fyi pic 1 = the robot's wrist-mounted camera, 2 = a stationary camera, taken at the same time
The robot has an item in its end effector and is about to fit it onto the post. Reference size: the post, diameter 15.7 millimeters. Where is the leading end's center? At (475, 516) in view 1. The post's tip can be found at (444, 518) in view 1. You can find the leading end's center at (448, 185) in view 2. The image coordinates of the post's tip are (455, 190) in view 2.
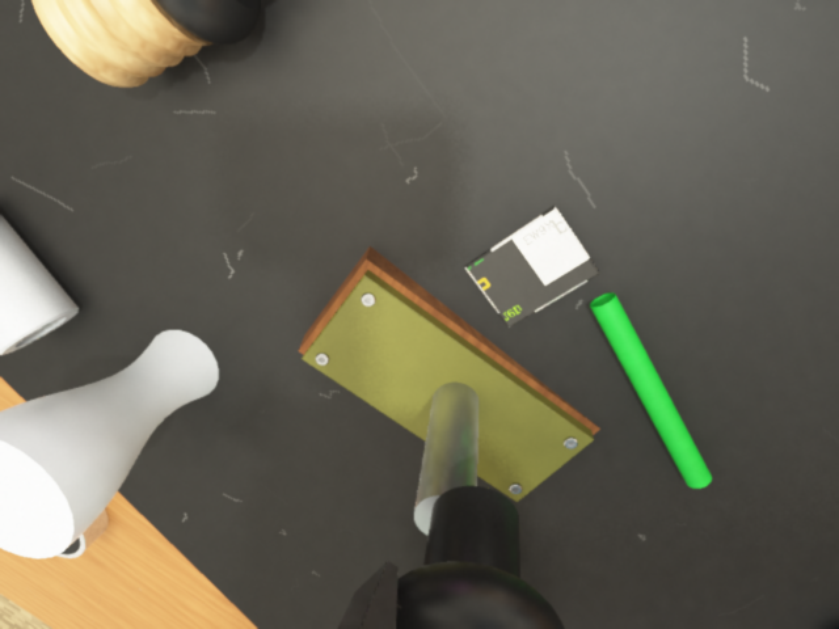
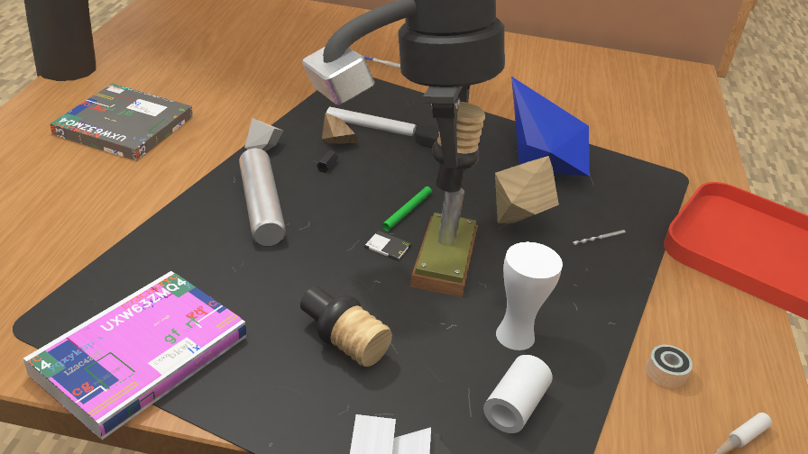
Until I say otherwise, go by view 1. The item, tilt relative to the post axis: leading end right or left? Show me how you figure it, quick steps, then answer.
Leading end at (475, 516)
20 mm back along its center line: (470, 592)
If it were straight, that would be at (473, 590)
The difference has a component of 2.9 px left
At about 4.74 px/mm, that's 2.9 / 4.74 = 0.6 mm
Its rear end leans asin(0.6 / 20) = 2° that way, so its leading end points right
So: Right
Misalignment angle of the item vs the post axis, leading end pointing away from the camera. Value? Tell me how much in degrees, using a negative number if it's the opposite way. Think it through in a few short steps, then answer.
If it were straight, the item would be seen about 47° from end-on
It's seen about 49° from end-on
Its rear end leans 49 - 47 = 2° farther from the camera, so its leading end points closer to the camera
So: -2
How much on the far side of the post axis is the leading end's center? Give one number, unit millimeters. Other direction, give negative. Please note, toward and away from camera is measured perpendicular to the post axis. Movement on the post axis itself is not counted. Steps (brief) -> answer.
View 1: leading end at (475, 516), post at (444, 518)
View 2: leading end at (448, 185), post at (455, 190)
Let g be the gap along the axis, d the offset away from view 1's camera, and s the offset to the right in view 1
s ≈ 7.5 mm
In view 1 it looks -1.4 mm out along the axis: 0.74 g + 0.67 d - 0.02 s = -1.4
In view 2 it looks -6.1 mm across the axis (right is positive): 0.84 d - 0.54 s = -6.1
Solving: g = 0.5 mm, d = -2.4 mm
So: -2.4
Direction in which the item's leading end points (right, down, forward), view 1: [0.15, -0.47, 0.87]
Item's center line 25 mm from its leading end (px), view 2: (454, 159)
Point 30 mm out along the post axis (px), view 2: (460, 158)
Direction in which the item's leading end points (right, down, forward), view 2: [-0.16, 0.84, 0.52]
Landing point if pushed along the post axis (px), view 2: (448, 186)
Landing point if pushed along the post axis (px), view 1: (475, 514)
